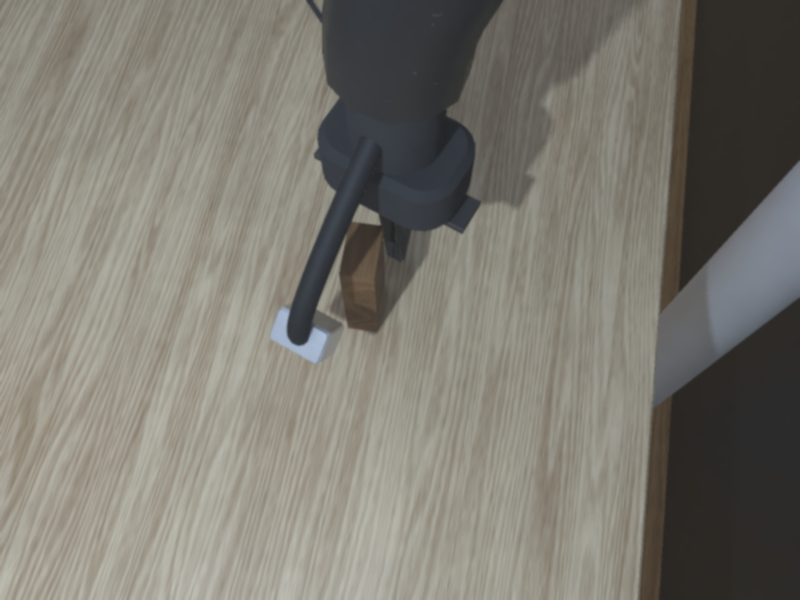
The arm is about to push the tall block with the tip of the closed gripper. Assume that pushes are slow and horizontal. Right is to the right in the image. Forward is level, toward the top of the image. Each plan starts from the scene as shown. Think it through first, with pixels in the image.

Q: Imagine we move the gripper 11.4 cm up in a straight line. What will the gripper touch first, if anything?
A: Path of the gripper's tip: (396, 255) to (396, 173)
Height above the table: 0.7 cm to 12.1 cm
Nothing is in the way.
Answer: Nothing

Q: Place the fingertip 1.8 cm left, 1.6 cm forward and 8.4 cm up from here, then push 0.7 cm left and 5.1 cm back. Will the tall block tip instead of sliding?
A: Center of mass: (364, 280)
Path: (368, 177) to (355, 247)
The push is 9.1 cm up, and the edge of the base is 1.9 cm past the center of mass.
Tipping takes table friction over about 0.2, and most tables have more.
Answer: Yes.

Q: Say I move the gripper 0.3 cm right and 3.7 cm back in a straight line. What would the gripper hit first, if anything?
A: Path of the gripper's tip: (396, 255) to (399, 300)
Height above the table: 0.7 cm to 0.7 cm
After 2.2 cm, a finger hits the tall block at (382, 226).
Answer: The tall block

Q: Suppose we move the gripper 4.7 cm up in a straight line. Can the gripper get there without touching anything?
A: Path of the gripper's tip: (396, 255) to (396, 225)
Height above the table: 0.7 cm to 5.3 cm
Nothing is in the way.
Answer: Yes.
